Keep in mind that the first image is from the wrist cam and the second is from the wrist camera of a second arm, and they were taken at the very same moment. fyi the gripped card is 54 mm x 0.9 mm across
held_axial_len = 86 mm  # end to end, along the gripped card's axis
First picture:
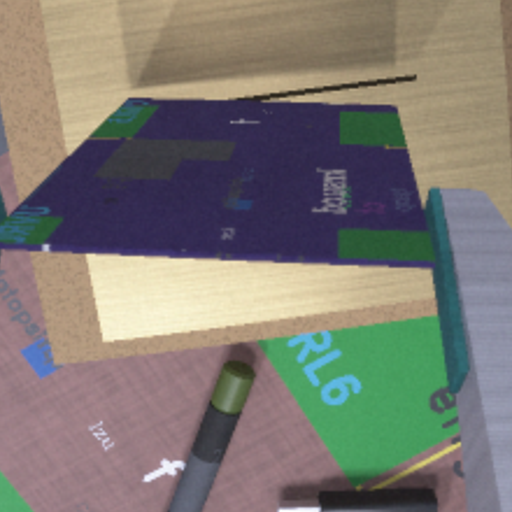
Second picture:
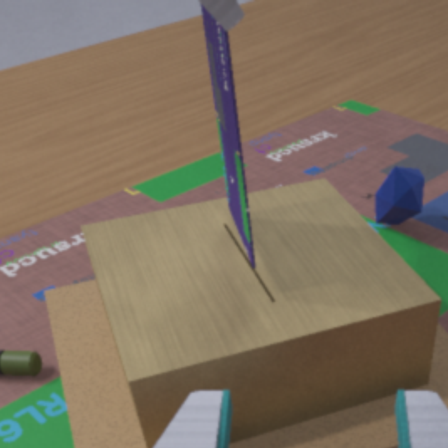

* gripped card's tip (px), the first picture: [261, 102]
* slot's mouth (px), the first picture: [287, 94]
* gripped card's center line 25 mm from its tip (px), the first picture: [249, 132]
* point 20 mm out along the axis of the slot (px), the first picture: [295, 114]
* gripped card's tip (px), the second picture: [241, 236]
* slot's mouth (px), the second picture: [247, 259]
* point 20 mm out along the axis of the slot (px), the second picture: [242, 205]
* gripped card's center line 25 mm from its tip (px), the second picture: [231, 161]
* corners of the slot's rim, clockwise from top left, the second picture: [223, 225], [227, 225], [274, 299], [271, 300]
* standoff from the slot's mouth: 6.1 mm
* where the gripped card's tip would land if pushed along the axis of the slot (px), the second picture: [242, 251]
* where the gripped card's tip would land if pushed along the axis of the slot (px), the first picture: [259, 97]
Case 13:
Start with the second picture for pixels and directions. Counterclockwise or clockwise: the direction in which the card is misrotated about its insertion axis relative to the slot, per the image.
clockwise
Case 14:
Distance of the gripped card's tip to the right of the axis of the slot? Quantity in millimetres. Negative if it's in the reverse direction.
-1.3
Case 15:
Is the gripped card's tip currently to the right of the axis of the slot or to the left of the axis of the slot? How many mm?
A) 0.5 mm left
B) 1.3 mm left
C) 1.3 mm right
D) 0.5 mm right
B
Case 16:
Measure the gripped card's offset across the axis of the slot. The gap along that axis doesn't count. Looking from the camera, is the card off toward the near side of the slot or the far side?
Far side
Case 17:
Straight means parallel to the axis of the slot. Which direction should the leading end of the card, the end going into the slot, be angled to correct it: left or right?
left
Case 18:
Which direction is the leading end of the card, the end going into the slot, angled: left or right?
right
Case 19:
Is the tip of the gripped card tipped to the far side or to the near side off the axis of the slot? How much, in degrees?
near side, 7°
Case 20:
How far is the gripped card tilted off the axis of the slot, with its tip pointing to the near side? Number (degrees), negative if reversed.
7
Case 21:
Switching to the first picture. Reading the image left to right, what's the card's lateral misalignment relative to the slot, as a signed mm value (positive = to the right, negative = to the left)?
-5.7 mm
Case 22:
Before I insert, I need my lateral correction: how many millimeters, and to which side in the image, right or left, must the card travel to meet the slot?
5.7 mm, right
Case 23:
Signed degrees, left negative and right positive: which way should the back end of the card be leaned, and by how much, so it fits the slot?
+7°
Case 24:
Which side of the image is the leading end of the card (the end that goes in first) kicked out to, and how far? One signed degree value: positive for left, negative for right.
-7°
